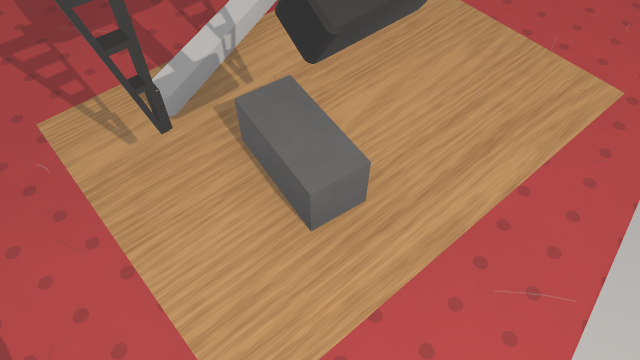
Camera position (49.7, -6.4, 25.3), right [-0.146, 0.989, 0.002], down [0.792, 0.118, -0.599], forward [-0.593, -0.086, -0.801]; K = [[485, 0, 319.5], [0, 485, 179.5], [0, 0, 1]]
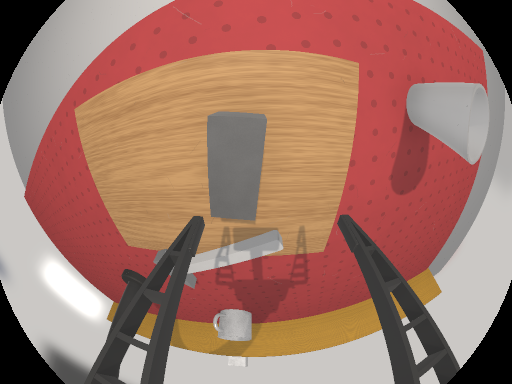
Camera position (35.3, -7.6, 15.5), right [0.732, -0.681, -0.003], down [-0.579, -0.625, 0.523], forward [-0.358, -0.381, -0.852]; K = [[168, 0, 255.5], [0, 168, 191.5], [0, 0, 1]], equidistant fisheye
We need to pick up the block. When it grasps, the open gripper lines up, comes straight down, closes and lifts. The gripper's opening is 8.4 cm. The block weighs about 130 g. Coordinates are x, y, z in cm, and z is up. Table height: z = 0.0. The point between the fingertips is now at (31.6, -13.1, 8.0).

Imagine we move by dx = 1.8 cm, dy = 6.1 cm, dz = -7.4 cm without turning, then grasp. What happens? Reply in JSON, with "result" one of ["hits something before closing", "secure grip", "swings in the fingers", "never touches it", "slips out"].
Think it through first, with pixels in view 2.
Open fingertips: (189, 113) and (284, 109)
Their height above the table: 0.6 cm
Way in: clear.
The fingers overlap it by 3.2 cm from their tips.
They meet a corner or a slope.
That's too steep for friction to hold.
Answer: {"result": "slips out"}
